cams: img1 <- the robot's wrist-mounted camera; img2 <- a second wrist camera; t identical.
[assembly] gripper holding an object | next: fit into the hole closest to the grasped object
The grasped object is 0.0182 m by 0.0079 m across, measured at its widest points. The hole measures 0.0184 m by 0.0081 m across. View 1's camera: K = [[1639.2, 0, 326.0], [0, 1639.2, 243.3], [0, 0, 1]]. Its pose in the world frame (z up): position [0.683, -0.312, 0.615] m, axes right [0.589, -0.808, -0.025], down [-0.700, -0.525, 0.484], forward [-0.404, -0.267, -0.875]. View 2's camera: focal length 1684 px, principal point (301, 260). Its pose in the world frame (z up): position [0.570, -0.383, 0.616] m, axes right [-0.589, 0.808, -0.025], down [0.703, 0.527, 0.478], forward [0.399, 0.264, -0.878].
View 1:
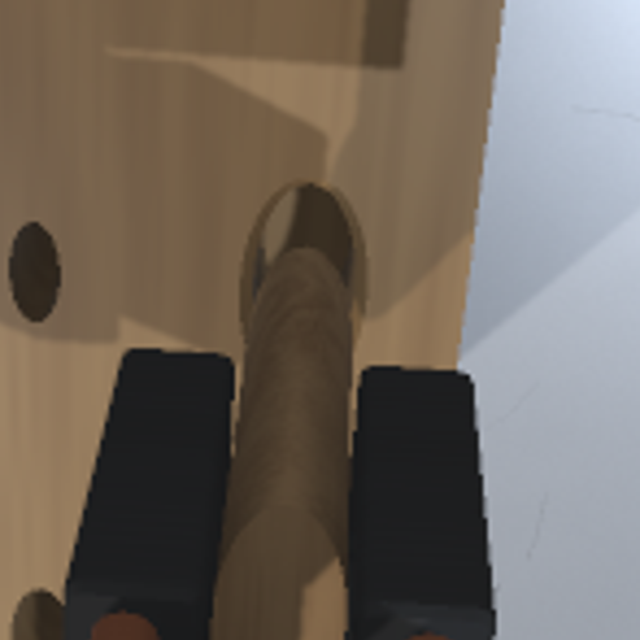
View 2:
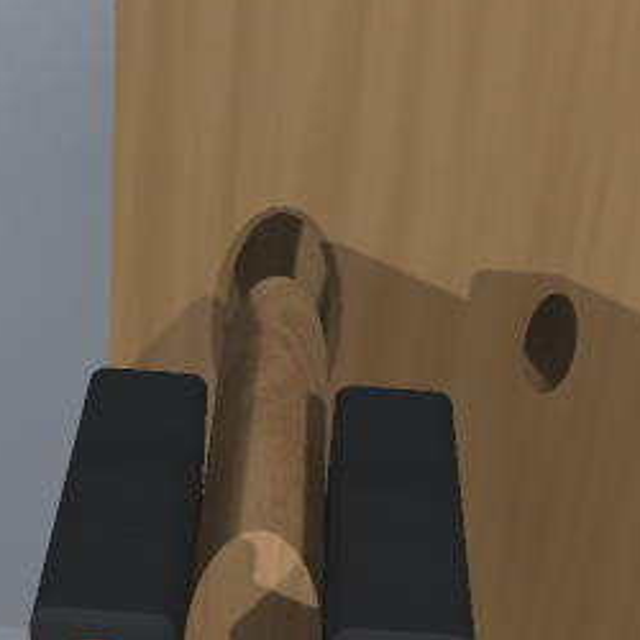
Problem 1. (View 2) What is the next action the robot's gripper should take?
It's lined up and straight, so slide it straight in.
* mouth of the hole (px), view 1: (303, 293)
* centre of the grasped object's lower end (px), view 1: (298, 353)
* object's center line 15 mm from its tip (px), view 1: (289, 477)
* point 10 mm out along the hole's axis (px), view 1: (298, 362)
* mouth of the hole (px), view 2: (276, 324)
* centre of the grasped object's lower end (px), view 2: (272, 385)
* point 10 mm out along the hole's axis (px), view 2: (271, 395)
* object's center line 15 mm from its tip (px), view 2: (262, 509)
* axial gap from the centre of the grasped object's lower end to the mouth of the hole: 9 mm
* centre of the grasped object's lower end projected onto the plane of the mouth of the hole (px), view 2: (276, 324)
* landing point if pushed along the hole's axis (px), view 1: (303, 293)
